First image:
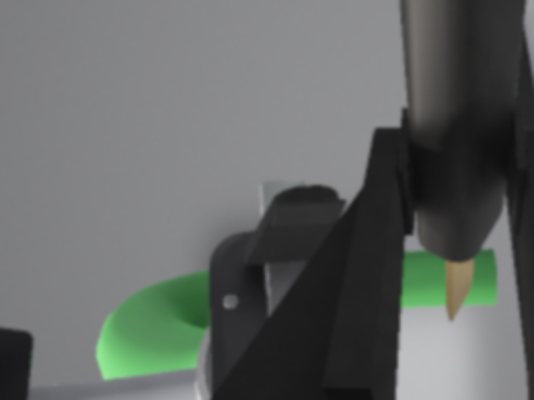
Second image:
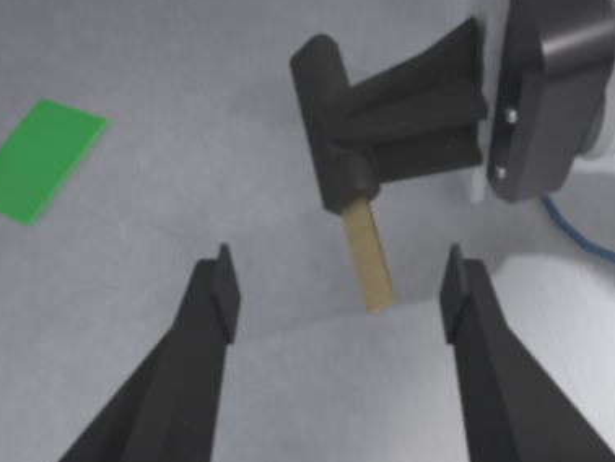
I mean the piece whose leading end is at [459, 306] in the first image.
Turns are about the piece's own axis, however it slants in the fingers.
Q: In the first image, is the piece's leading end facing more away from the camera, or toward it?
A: away
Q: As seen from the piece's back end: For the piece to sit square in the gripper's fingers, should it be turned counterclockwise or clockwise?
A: counterclockwise
